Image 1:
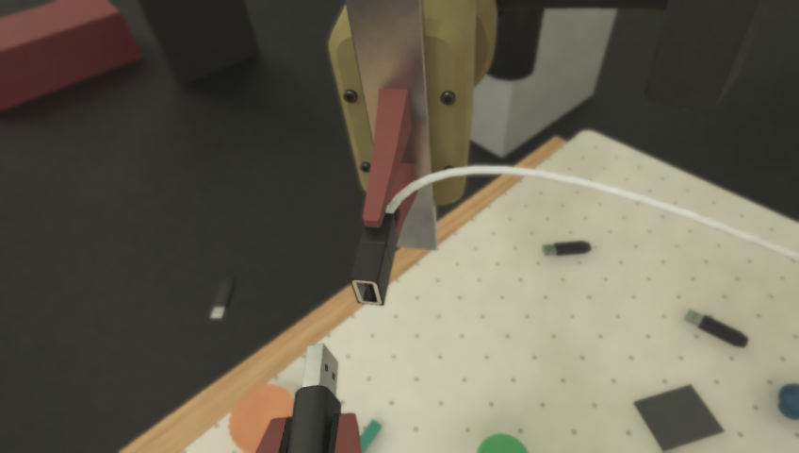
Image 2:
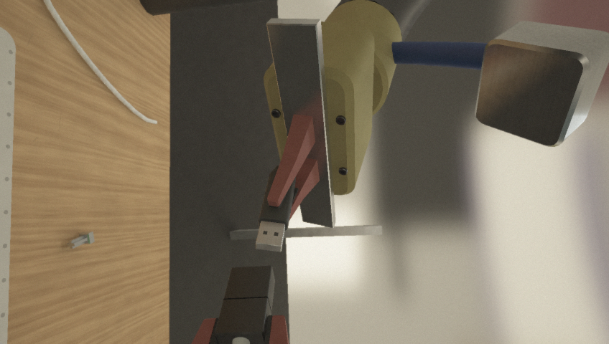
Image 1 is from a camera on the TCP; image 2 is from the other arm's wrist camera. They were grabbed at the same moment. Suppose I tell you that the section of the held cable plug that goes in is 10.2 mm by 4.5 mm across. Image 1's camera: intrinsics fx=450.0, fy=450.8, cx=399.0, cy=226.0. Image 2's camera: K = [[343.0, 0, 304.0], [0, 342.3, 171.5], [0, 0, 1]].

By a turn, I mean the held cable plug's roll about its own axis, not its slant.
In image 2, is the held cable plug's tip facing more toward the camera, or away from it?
Toward

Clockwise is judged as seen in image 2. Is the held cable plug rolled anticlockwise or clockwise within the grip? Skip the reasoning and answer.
Clockwise

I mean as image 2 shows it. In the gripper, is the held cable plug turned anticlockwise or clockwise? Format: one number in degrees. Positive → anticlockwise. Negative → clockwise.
-10

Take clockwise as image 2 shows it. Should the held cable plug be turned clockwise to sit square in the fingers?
No
